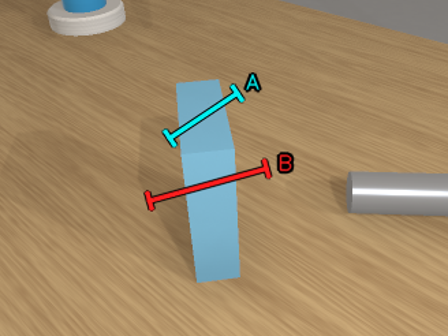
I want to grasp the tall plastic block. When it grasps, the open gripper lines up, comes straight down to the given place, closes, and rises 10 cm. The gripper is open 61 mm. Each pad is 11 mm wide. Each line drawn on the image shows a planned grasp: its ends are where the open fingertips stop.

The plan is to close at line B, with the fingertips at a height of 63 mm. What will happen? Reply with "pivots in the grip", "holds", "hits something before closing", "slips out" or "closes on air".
holds
